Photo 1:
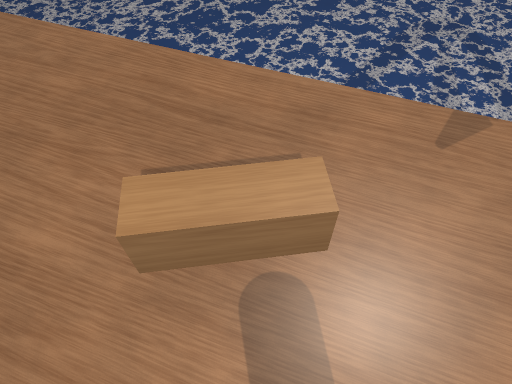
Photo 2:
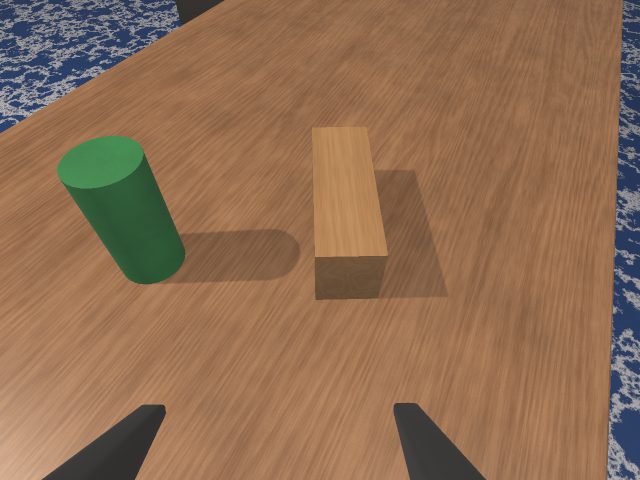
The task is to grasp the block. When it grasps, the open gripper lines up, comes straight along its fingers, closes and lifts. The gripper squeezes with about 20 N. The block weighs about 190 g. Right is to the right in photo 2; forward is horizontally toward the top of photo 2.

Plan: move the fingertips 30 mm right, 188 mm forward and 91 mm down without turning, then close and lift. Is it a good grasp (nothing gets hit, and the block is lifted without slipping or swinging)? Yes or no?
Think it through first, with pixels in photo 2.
Open fingertips: (302, 184) and (384, 184)
Their height above the table: 43 mm
Way in: clear.
The fingers overlap it by 16 mm from their tips.
Width at the pads: 45 mm
Once gripped, the pads press on it head-on.
Weight: about 190 g
Center of mass: (342, 206)
The pads can hold that.
Answer: Yes

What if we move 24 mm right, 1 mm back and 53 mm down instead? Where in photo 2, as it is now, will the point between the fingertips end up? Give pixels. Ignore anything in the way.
(353, 454)

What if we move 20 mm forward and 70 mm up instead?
(256, 156)

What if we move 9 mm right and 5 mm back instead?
(311, 430)

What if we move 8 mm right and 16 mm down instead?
(310, 425)

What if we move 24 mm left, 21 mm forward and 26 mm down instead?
(222, 369)

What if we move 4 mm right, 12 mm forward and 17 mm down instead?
(299, 386)

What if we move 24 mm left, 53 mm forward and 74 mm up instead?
(156, 44)
